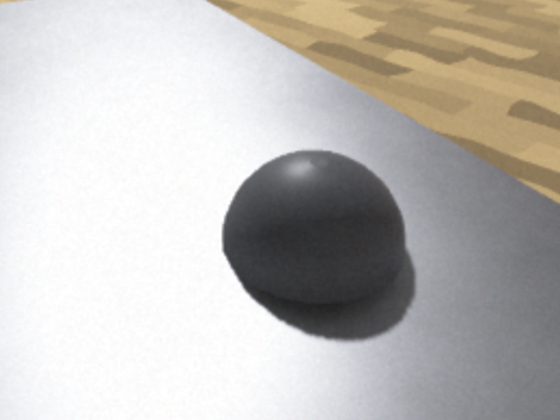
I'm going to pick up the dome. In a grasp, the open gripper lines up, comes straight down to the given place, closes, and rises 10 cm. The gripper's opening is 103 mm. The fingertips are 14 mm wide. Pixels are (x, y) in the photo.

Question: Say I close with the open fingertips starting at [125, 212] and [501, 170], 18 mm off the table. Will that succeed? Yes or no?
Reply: No
